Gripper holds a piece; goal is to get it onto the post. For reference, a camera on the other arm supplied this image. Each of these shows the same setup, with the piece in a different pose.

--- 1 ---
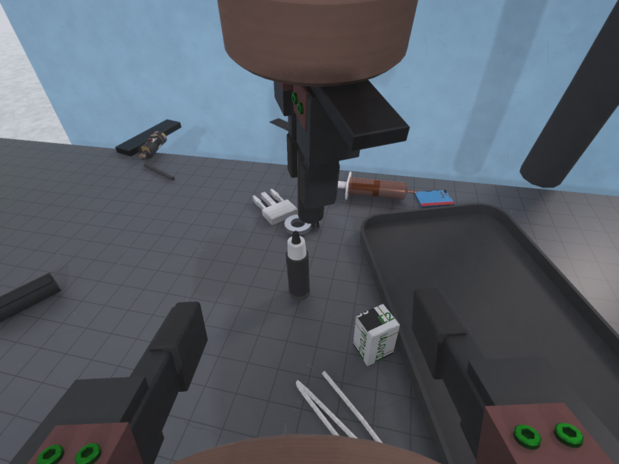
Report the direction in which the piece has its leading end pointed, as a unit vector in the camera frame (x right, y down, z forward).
[-0.01, 0.65, 0.76]
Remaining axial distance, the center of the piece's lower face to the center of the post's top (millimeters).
10.5 mm

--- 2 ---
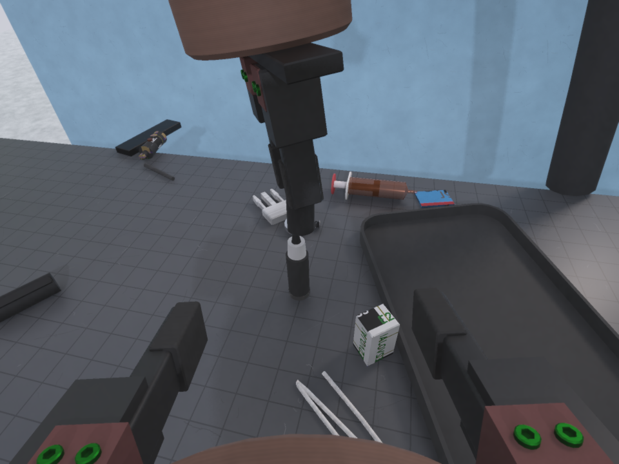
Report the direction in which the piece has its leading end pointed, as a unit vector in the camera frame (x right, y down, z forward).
[0.02, 0.85, 0.53]
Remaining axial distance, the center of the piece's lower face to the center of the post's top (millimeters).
9.7 mm

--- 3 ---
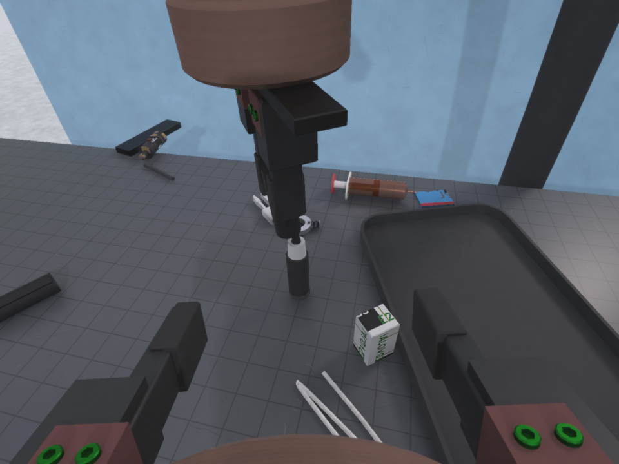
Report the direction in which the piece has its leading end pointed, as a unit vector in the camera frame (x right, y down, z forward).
[0.11, 0.71, 0.69]
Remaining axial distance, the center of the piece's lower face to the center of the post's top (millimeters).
0.9 mm

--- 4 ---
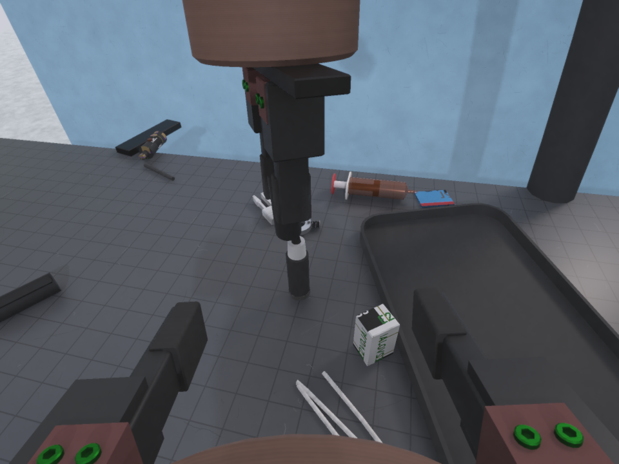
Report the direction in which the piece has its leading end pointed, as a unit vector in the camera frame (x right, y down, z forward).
[0.04, 0.64, 0.76]
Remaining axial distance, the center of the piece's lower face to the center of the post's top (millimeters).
2.6 mm

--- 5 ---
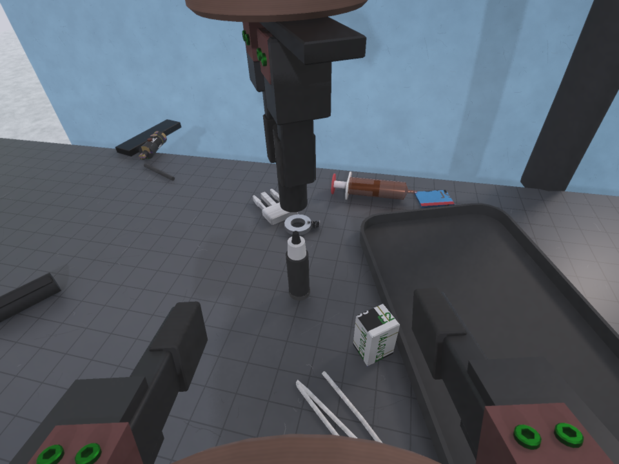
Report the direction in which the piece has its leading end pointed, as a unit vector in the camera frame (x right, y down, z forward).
[0.03, 0.75, 0.66]
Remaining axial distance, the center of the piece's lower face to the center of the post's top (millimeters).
22.6 mm

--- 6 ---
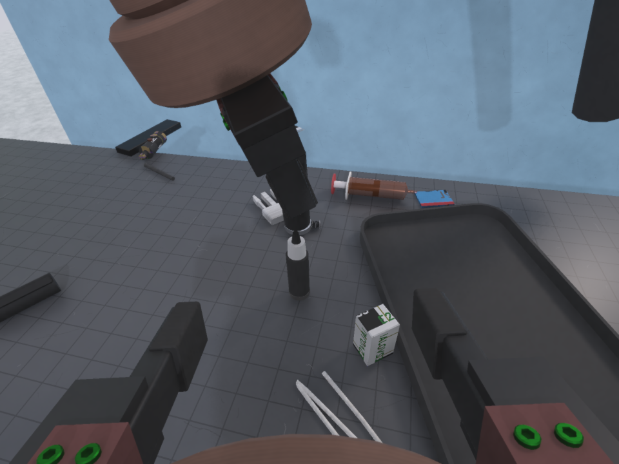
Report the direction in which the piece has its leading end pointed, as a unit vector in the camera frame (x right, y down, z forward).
[0.06, 0.66, 0.75]
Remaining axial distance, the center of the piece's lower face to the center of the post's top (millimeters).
8.5 mm

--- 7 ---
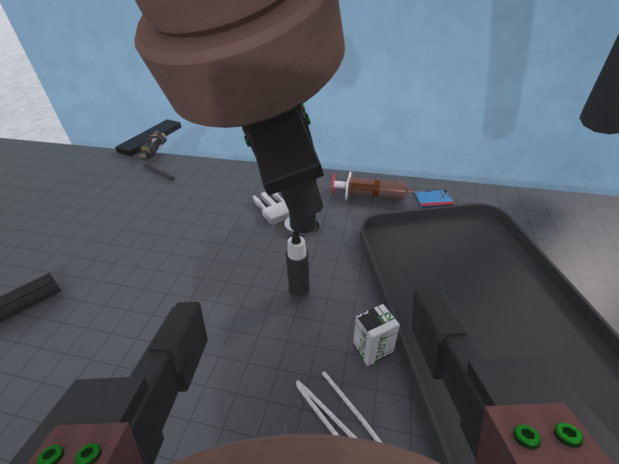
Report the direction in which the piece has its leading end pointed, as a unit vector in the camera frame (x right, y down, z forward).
[0.02, 0.72, 0.69]
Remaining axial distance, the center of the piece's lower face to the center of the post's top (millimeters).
6.1 mm

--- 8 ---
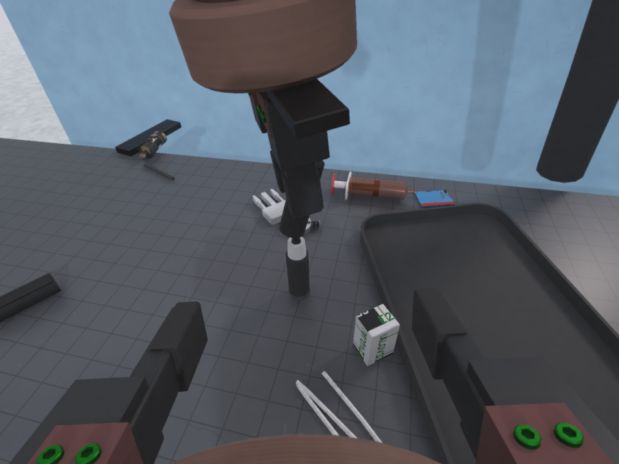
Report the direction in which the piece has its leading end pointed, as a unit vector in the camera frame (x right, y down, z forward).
[-0.23, 0.79, 0.57]
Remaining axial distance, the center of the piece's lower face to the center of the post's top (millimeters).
2.7 mm
